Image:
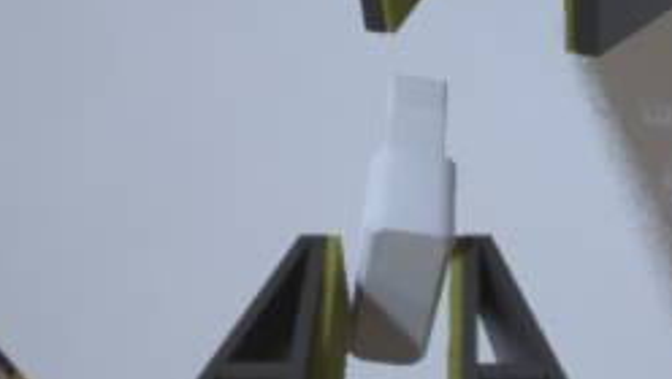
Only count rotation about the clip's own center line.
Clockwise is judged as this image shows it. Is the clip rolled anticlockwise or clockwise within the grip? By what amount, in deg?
Clockwise, 11°
